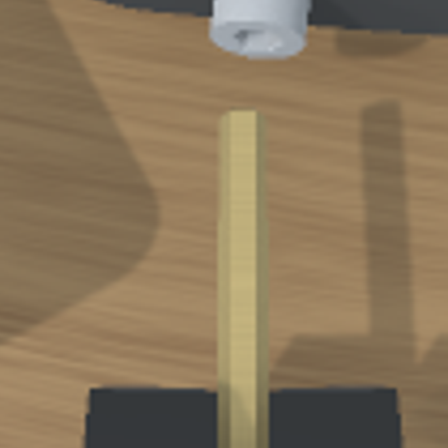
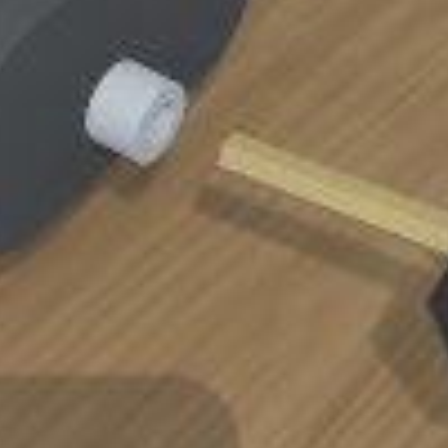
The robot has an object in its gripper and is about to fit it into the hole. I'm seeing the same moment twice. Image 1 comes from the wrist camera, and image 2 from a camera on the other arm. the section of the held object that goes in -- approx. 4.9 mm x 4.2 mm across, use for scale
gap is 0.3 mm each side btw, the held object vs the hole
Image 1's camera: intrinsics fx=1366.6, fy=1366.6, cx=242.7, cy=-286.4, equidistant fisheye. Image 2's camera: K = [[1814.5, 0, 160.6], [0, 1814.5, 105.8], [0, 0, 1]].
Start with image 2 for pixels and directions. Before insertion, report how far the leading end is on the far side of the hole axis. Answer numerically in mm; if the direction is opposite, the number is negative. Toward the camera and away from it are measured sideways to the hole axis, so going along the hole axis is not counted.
-1

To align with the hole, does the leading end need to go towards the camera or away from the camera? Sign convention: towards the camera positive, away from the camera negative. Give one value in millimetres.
-1

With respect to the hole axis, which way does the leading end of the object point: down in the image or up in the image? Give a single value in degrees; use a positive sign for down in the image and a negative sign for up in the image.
6

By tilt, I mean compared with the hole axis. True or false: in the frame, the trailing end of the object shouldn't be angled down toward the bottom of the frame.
False

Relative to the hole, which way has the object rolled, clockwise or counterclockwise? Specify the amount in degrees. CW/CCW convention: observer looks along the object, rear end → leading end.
Unclear from this view: somewhere between 13° clockwise and 16° counterclockwise. A closer look or another angle would help.
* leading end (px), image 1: (243, 115)
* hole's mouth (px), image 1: (257, 39)
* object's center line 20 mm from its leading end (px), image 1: (243, 303)
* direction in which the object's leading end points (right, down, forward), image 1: [0.00, -0.79, 0.61]
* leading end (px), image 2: (225, 150)
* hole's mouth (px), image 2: (160, 124)
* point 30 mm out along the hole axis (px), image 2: (386, 239)
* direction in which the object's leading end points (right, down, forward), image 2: [-0.88, -0.33, 0.35]
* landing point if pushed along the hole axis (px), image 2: (158, 117)
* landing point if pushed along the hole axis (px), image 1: (253, 34)

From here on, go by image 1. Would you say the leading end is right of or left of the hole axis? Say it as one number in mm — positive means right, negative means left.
0

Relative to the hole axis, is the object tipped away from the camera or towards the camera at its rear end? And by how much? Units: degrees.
2° towards
